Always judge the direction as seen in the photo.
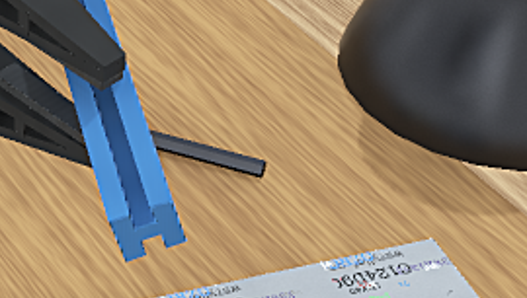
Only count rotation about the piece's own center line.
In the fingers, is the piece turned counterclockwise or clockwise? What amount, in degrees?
counterclockwise, 20 degrees
